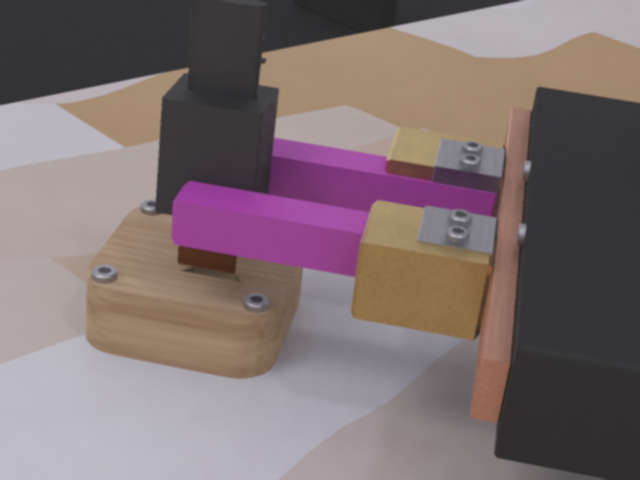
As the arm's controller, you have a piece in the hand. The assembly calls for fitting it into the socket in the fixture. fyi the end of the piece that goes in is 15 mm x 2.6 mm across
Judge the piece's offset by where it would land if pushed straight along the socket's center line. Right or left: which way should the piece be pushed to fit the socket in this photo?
It should be pushed to the right.

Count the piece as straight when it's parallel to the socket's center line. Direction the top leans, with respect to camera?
Away from the camera.

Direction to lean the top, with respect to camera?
Toward the camera.
